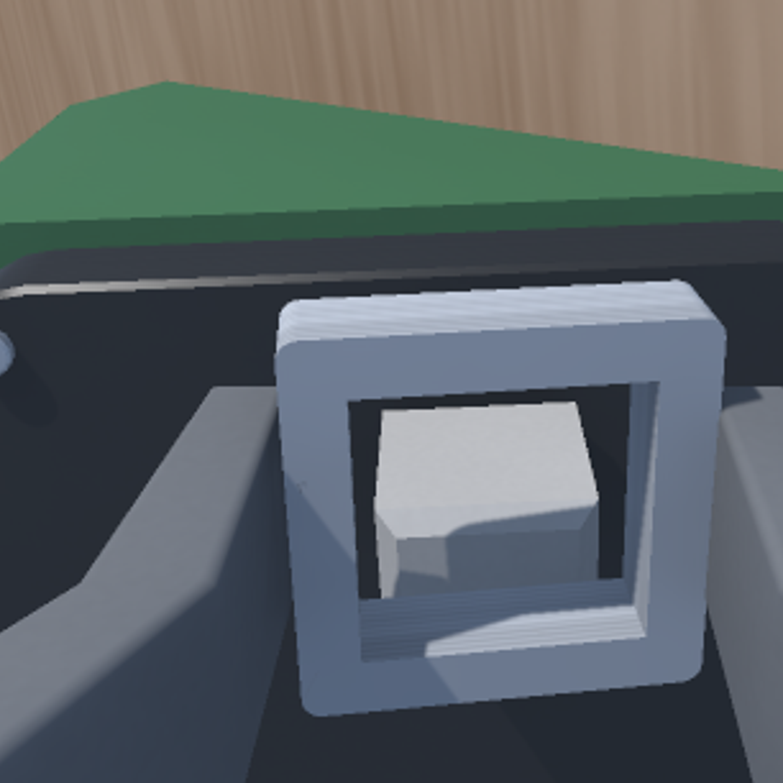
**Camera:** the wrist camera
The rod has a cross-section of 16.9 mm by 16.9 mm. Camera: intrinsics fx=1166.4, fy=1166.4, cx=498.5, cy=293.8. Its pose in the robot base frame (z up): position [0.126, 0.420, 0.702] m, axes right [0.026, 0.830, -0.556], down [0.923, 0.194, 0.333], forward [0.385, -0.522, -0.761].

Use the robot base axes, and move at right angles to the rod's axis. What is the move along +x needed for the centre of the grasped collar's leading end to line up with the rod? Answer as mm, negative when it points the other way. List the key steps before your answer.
Move right ≈ -0.9 mm, along [-0.04, 0.80, -0.60]
Move farther from the camera ≈ 13.9 mm, along [1.00, 0.03, -0.02]
x: -0.9 × -0.04 + 13.9 × 1.0 = 13.9 mm
Final answer: +13.9
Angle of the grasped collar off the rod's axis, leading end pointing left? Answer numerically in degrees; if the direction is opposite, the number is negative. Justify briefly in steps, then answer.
Leading end at (492, 472)
10 mm back along its center line: (513, 553)
If it were straight, that would be at (499, 557)
The difference has a component of 13.6 px right
At about 16.12 px/mm, that's 13.6 / 16.12 = 0.8 mm
Its tail end leans asin(0.8 / 10) = 5° that way, so its leading end points left
Final answer: +5
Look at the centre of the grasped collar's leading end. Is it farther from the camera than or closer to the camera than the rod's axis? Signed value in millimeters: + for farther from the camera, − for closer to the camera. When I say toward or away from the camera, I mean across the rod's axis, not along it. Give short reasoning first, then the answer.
Leading end at (492, 472), rod at (491, 609)
Gap along the axis ≈ 2.9 mm
Pushed straight on, it lands at (490, 451)
Its miss has a component of 157.0 px closer to the camera
Scale that way ≈ 11.33 px/mm
Offset = 157.0 / 11.33 = 13.9 mm
Final answer: -13.9
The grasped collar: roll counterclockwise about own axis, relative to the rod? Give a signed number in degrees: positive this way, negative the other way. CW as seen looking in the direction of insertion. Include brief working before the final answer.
Across its leading end, its midline runs from (292, 486) to (683, 458)
Matched to the rod, that would run from (292, 491) to (684, 454)
So it's rolled about 1° clockwise
Final answer: -1
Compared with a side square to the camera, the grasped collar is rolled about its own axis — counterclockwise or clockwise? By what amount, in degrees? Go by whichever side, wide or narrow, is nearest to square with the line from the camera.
clockwise, 12°
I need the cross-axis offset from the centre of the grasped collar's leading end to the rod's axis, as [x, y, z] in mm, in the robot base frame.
[13.9, -0.3, 0.2]
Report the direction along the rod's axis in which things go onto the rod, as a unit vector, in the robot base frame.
[0.00, -0.60, -0.80]
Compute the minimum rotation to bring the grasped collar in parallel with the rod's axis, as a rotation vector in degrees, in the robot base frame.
[5, 1, -1]
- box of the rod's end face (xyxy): [396, 529, 580, 685]
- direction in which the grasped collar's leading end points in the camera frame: [-0.13, -0.36, 0.92]
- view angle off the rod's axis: 38°
